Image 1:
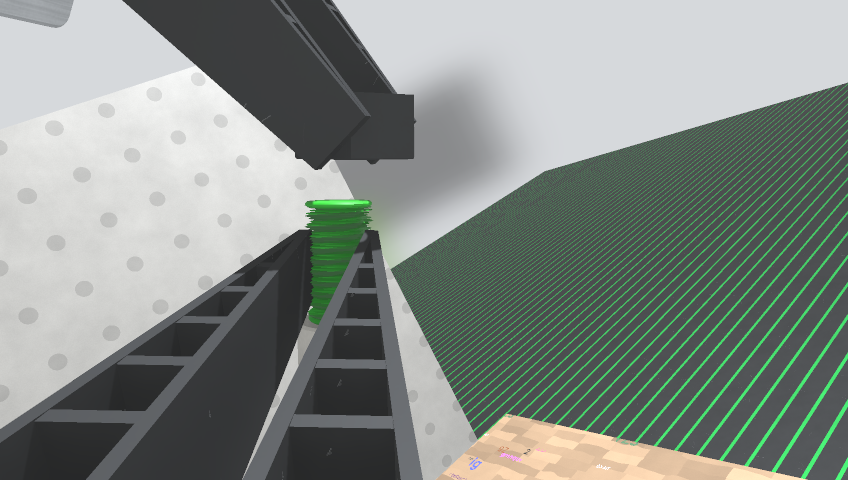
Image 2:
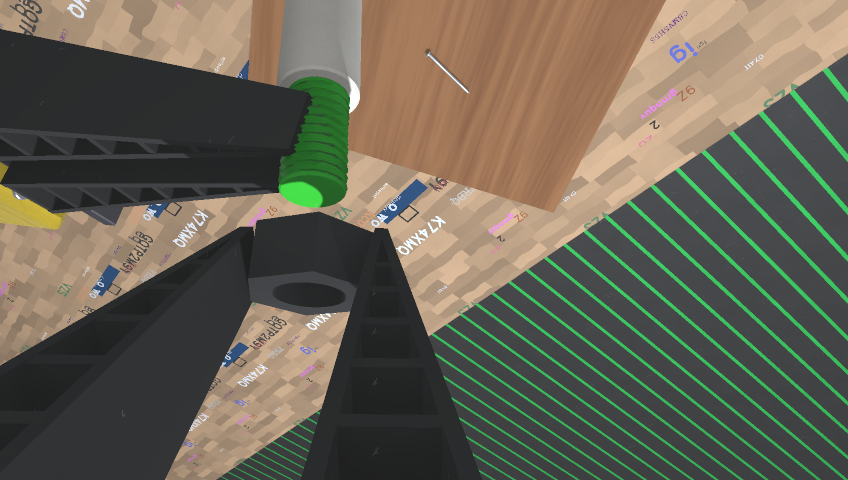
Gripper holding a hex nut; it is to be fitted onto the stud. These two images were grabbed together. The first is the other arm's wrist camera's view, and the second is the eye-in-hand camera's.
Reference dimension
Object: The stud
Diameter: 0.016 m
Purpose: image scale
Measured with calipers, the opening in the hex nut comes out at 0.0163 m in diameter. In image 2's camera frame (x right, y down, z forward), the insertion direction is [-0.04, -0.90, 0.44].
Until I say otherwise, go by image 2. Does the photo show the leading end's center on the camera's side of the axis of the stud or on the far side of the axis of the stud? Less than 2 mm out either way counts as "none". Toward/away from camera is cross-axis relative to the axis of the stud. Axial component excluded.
far side
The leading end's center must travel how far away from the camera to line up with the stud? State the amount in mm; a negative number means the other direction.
-4.8
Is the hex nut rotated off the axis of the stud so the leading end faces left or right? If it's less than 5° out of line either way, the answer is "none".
none
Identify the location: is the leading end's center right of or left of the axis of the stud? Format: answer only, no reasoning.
right
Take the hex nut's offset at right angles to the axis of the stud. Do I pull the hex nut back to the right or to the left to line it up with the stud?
left
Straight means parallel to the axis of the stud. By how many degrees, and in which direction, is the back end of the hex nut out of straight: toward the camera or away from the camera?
2°, away from the camera
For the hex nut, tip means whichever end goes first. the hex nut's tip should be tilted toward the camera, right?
no
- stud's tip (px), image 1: (338, 200)
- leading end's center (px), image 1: (358, 158)
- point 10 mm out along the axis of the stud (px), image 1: (337, 157)
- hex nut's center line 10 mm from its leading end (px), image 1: (357, 113)
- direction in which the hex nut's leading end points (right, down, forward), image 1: [0.00, 0.99, 0.16]
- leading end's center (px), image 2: (314, 239)
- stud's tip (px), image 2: (312, 192)
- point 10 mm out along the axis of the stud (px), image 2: (310, 230)
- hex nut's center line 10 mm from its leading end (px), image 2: (310, 280)
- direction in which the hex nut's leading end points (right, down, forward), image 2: [0.01, -0.91, 0.42]
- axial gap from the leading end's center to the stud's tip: 9.8 mm
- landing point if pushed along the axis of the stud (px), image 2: (316, 202)
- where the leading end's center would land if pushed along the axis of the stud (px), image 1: (358, 201)
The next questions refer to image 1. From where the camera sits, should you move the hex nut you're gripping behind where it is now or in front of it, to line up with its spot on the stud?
Behind
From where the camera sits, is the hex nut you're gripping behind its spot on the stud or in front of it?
In front
